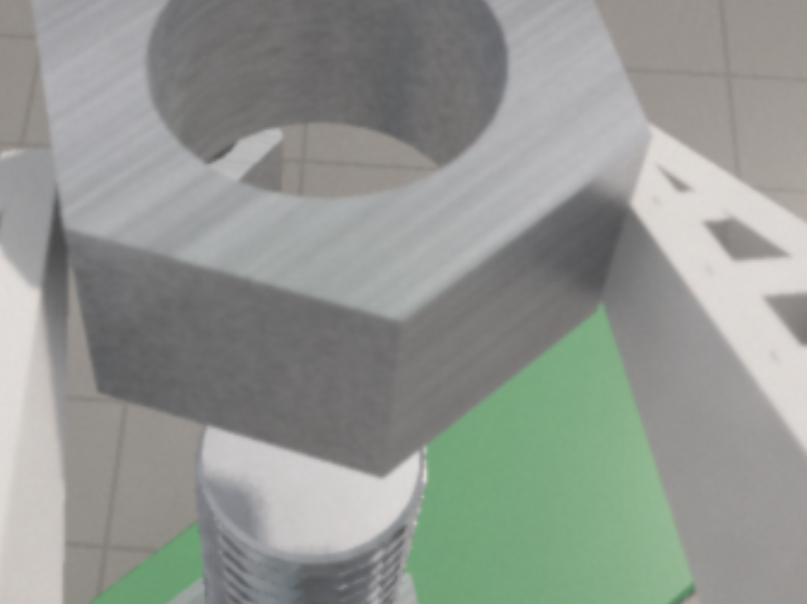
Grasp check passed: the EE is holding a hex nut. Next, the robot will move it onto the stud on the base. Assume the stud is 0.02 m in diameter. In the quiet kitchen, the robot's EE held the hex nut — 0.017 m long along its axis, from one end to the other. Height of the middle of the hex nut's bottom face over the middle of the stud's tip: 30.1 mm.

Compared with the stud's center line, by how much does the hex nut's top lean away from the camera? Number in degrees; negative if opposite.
+3

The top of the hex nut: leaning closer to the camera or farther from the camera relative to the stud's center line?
Farther

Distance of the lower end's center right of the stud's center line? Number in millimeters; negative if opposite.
0

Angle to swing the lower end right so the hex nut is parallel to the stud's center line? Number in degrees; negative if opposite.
-1

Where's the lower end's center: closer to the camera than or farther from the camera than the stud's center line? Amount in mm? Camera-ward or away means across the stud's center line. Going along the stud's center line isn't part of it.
1 mm farther

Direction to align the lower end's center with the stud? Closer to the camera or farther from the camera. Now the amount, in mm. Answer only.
1 mm closer

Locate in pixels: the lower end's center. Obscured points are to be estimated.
x=319, y=239

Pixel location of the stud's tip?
x=310, y=453

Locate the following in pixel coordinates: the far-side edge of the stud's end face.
x=316, y=360

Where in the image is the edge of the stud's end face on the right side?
x=419, y=461

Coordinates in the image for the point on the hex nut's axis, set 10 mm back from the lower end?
x=323, y=139

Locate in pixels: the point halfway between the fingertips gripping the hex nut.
x=313, y=155

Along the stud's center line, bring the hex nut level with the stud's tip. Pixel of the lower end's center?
x=306, y=441

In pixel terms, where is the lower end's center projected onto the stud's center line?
x=324, y=253

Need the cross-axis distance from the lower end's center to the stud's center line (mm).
1
